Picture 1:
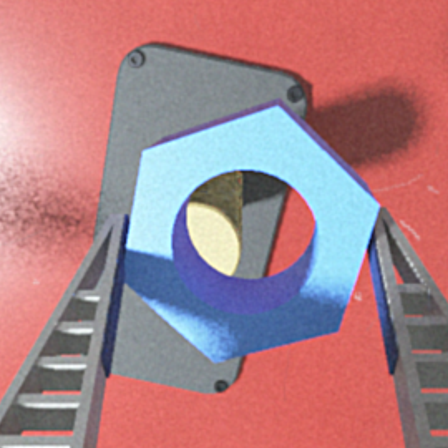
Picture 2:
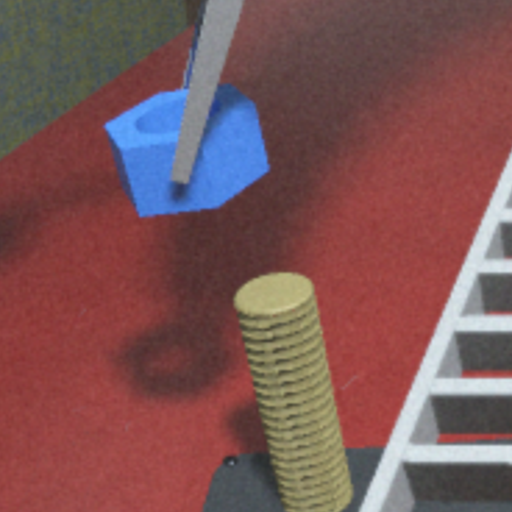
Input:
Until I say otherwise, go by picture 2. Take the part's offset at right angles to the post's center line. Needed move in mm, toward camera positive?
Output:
14 mm

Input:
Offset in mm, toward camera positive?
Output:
-14 mm

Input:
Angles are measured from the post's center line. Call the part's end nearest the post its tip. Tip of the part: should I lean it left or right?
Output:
Left.

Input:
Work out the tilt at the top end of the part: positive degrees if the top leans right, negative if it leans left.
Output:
-2.9°

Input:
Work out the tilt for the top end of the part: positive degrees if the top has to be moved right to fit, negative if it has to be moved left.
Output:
+2.9°

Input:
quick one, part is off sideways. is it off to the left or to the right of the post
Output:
to the left

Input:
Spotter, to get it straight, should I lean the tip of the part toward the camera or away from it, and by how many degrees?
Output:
Toward the camera, 3.4°

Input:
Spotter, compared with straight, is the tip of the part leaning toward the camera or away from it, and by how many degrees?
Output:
Away from the camera, 3.4°
